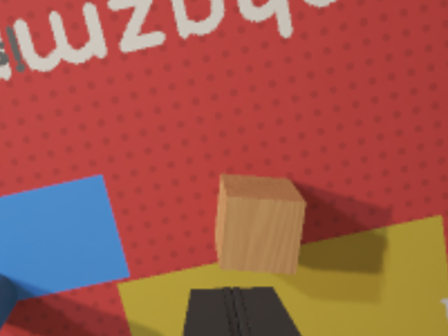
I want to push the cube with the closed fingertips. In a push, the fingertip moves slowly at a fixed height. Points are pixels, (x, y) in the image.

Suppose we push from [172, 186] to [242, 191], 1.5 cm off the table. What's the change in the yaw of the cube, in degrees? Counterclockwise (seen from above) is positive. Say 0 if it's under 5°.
-35
